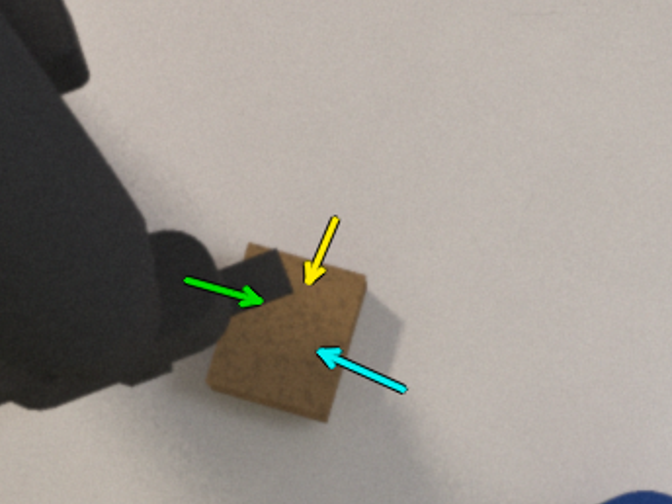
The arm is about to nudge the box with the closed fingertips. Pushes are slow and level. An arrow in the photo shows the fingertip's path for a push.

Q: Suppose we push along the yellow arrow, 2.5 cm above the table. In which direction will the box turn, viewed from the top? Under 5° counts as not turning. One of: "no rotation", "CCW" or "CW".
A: no rotation
